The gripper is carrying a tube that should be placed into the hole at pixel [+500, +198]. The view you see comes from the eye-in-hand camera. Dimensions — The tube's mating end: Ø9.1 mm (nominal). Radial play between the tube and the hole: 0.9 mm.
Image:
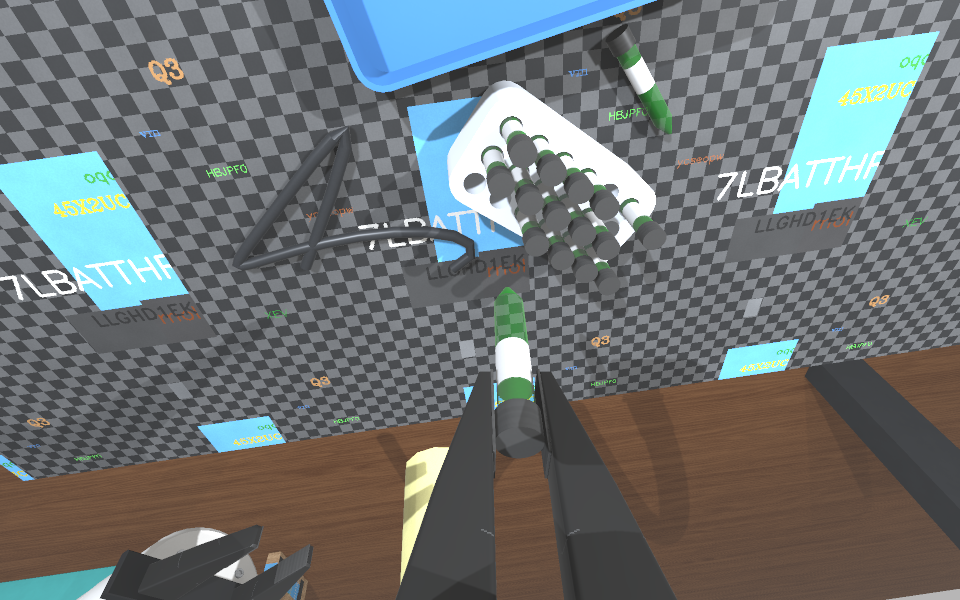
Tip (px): (507, 289)
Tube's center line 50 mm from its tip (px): (517, 412)
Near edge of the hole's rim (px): (497, 188)
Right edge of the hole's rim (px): (511, 195)
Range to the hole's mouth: 22.4 cm
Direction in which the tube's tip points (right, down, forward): [0.00, -0.59, 0.81]
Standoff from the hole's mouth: 87.1 mm
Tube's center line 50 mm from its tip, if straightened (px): (537, 416)
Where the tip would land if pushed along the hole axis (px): (481, 181)
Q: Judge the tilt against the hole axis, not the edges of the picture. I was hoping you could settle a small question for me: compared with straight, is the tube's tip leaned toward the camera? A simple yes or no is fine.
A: No
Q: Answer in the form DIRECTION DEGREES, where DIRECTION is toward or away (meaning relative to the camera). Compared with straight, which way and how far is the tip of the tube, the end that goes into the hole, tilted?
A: away 3
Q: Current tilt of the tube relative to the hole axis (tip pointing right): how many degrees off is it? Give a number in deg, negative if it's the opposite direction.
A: 5
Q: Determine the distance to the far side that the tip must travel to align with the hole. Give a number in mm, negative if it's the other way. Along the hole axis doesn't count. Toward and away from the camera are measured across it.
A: 11.3
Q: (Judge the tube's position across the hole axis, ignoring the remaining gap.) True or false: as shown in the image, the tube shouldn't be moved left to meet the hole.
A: True
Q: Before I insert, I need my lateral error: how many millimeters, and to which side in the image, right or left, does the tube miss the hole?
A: 6.6 mm, left
